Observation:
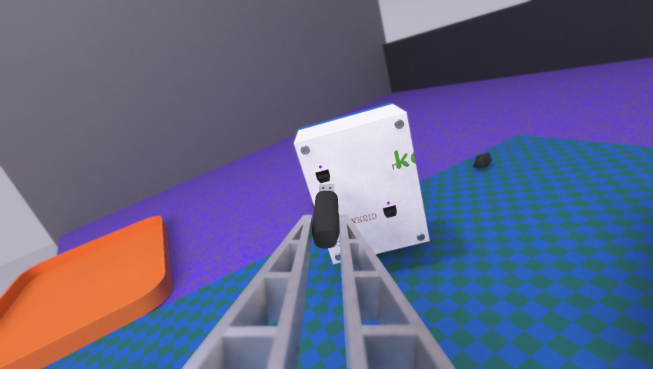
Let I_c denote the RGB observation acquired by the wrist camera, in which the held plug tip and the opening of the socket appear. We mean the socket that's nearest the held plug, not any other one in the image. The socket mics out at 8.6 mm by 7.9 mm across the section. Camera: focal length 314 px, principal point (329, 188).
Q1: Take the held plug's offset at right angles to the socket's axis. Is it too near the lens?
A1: Yes
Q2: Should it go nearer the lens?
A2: No
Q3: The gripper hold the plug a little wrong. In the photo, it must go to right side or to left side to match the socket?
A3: Left side
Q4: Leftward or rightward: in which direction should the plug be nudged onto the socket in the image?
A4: Leftward
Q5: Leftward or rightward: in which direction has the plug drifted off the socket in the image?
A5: Rightward
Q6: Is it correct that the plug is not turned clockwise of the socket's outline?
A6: No
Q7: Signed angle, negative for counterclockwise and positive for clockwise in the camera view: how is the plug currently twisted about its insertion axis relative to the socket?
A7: 15°
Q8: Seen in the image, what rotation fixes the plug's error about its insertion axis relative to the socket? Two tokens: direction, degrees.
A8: anticlockwise 15
